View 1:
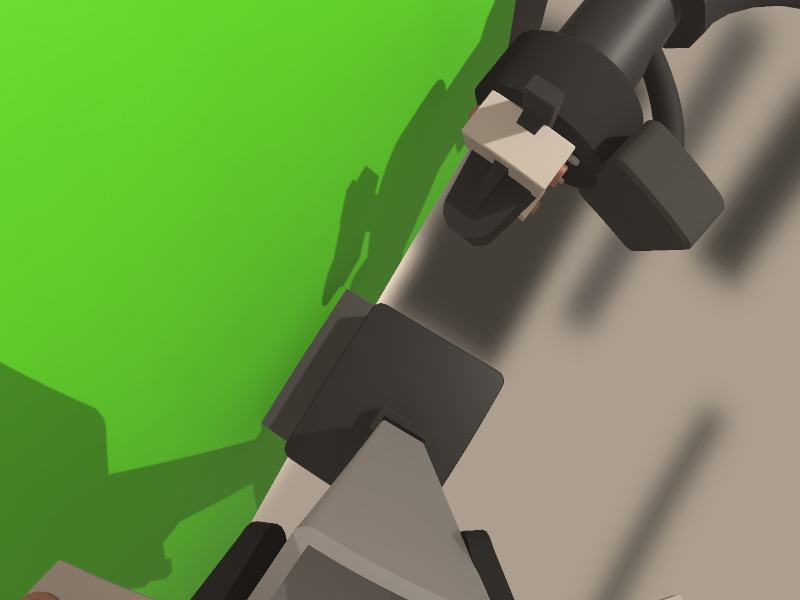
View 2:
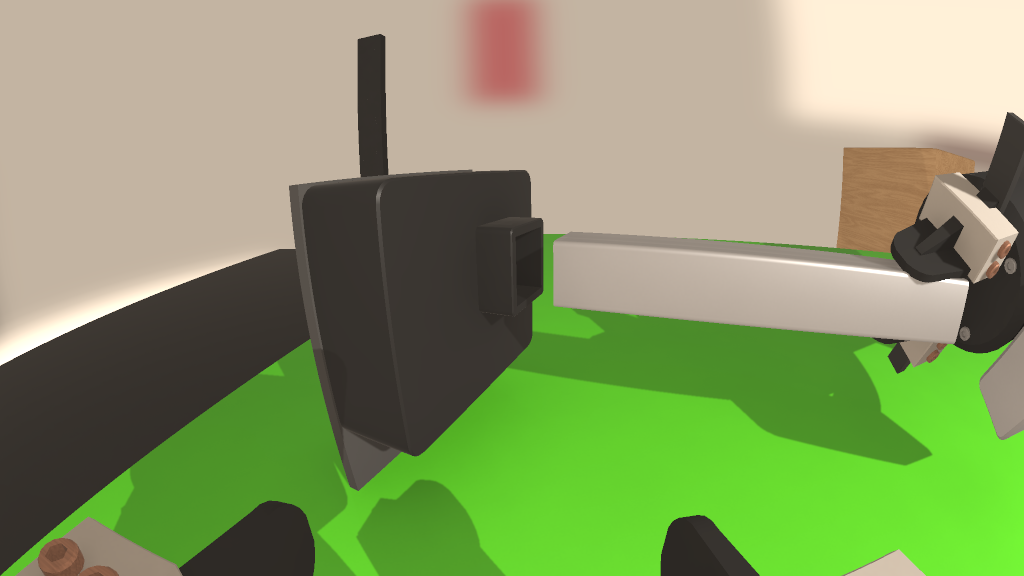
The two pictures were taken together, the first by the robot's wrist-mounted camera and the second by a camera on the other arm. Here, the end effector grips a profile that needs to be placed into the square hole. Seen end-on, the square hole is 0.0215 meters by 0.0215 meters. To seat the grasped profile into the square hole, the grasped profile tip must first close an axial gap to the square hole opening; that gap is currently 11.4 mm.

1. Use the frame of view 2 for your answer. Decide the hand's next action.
It's lined up and straight, so push it straight in.

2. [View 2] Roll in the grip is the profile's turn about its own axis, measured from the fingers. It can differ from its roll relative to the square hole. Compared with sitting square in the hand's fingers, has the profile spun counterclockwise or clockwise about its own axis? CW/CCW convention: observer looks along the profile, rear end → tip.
clockwise
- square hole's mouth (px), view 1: [392, 448]
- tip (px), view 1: [391, 452]
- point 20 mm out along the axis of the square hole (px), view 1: [390, 455]
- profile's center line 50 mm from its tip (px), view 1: [385, 478]
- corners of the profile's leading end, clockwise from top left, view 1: [382, 418], [425, 444], [399, 485], [357, 459]
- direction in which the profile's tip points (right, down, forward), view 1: [0.01, 0.23, 0.97]
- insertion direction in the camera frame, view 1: [0.01, 0.24, 0.97]
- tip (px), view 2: [563, 267]
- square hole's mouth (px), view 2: [529, 264]
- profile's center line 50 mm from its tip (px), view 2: [725, 280]
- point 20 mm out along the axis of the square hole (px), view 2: [590, 269]
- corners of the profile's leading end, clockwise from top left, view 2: [553, 241], [572, 231], [571, 289], [553, 307]
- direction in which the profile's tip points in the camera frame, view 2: [-0.91, -0.09, 0.39]
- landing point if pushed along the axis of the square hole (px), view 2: [529, 264]
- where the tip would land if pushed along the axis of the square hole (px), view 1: [392, 448]

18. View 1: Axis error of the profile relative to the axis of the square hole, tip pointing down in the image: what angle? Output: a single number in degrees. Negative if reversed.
0

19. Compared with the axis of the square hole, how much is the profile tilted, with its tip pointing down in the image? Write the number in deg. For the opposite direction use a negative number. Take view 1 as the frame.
0
